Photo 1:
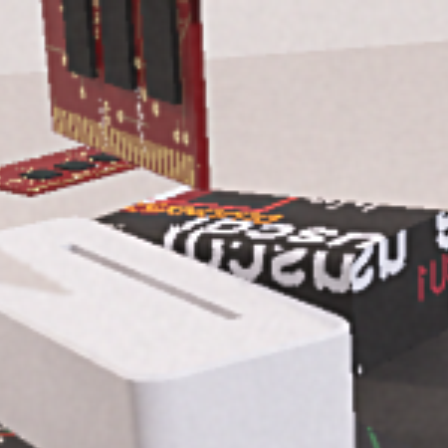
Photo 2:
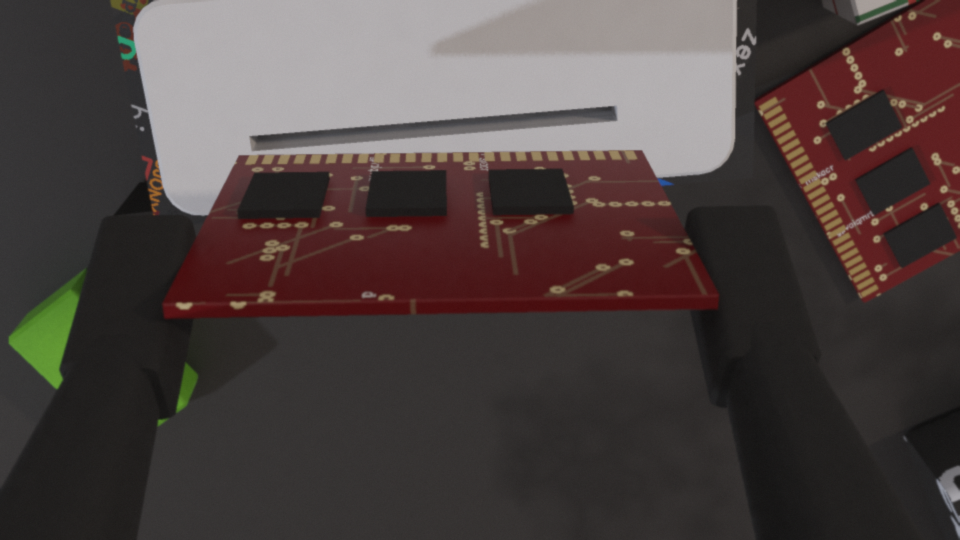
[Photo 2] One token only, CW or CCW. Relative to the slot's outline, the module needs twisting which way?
CCW
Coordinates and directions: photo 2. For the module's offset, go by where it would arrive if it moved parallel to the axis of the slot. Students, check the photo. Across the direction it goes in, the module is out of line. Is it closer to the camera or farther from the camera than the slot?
Closer
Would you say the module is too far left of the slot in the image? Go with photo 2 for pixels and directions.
No
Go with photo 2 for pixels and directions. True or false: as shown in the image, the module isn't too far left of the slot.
True
